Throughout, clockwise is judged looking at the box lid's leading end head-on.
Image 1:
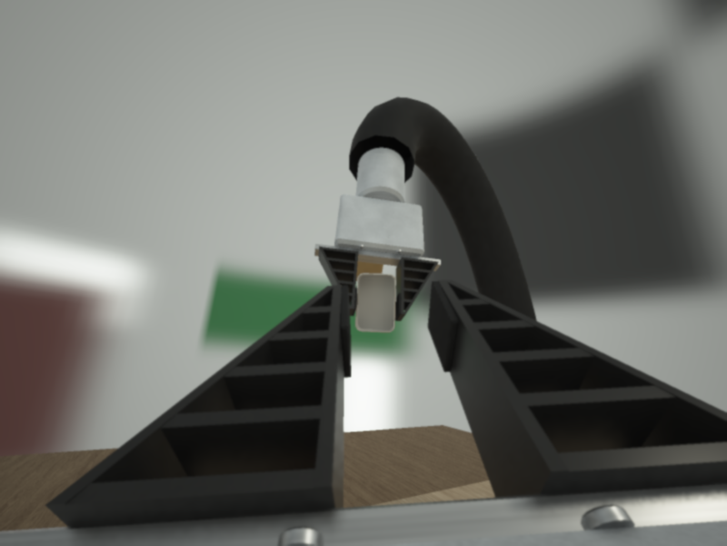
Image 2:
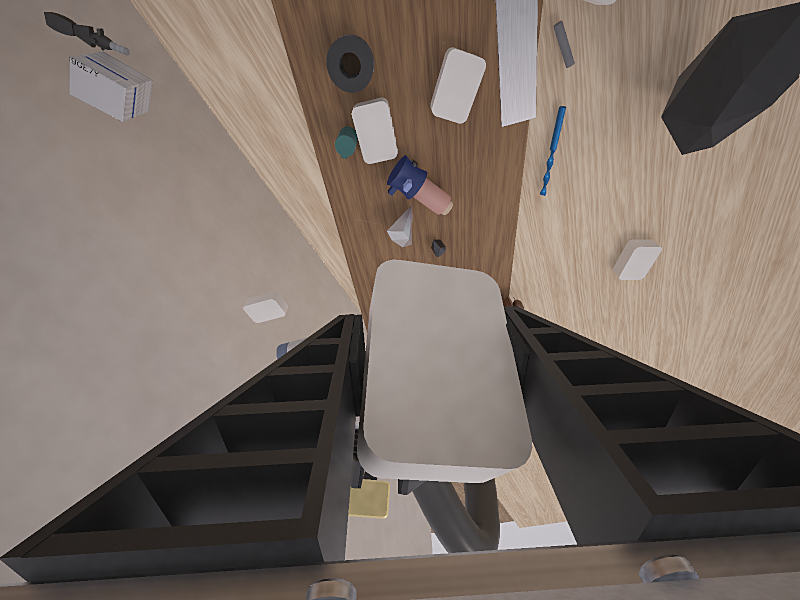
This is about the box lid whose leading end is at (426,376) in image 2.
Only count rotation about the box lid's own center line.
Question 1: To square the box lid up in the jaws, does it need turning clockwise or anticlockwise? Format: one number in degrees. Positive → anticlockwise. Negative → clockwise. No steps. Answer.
-4.2
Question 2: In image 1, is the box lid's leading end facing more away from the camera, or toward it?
toward
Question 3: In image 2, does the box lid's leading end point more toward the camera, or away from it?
away
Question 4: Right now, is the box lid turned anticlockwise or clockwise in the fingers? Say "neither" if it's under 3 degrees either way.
anticlockwise
